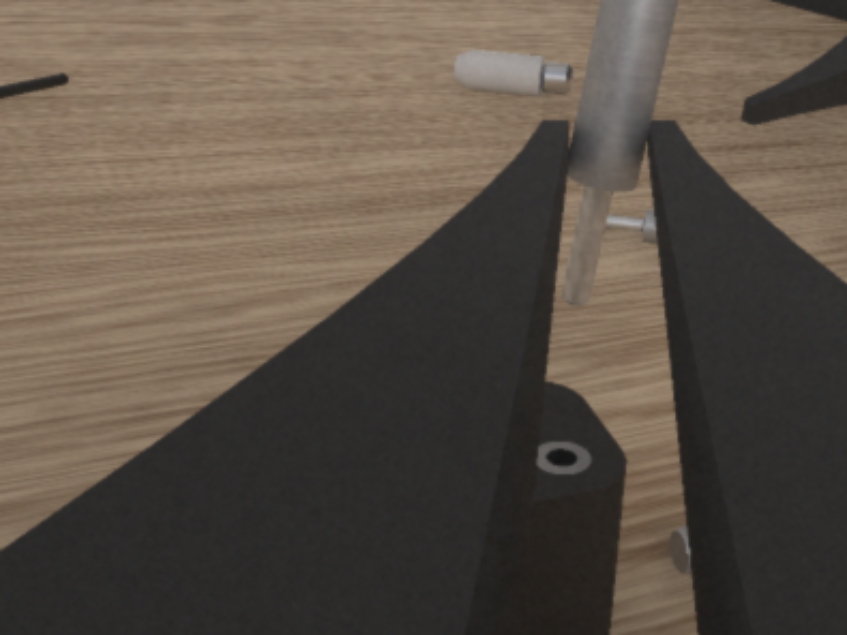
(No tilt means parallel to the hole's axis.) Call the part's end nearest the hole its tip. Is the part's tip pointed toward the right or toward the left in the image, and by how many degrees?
Toward the left, 7°
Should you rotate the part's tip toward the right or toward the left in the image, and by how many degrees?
Toward the right, 7°
